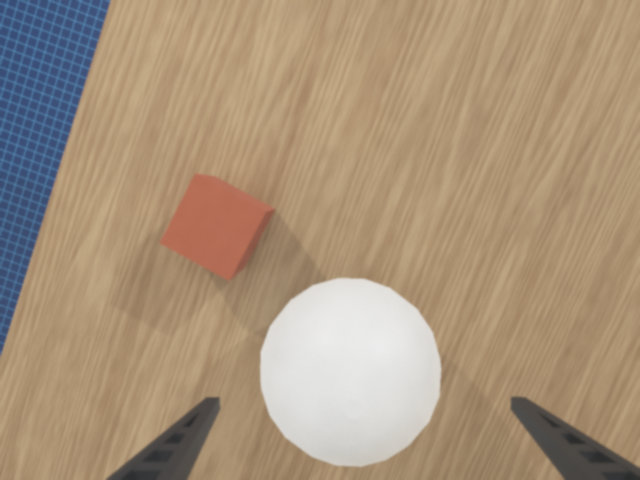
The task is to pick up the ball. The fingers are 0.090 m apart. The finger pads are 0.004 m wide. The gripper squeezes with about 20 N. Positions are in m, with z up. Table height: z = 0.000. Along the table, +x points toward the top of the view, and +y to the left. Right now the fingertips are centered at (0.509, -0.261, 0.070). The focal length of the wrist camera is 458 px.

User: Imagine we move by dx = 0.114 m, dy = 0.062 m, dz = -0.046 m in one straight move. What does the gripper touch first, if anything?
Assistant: Nothing
